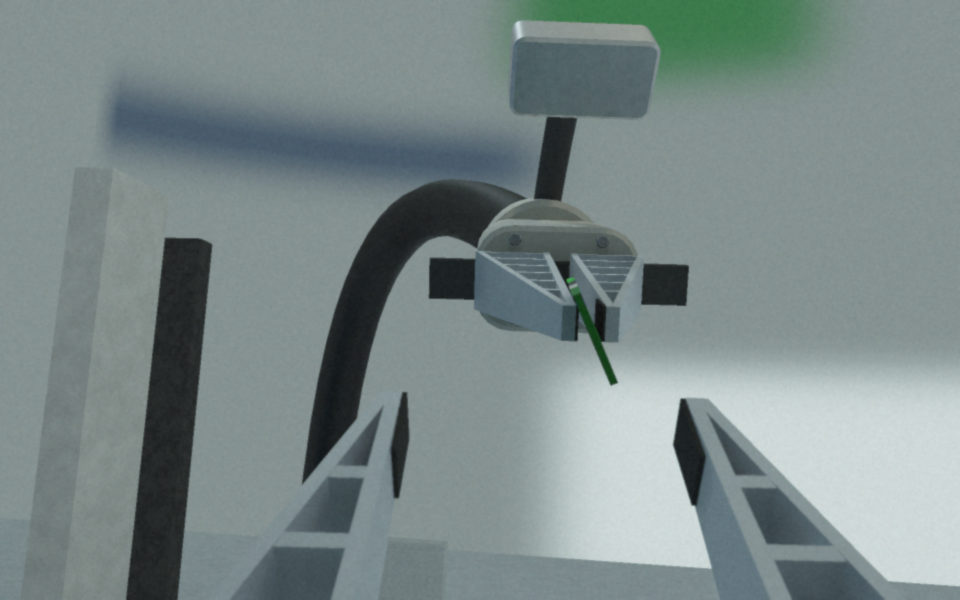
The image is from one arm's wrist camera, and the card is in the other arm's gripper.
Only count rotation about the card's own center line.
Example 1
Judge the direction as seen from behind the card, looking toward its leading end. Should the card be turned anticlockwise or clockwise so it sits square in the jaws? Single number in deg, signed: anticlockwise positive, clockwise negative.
25

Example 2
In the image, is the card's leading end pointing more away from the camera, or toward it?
Toward
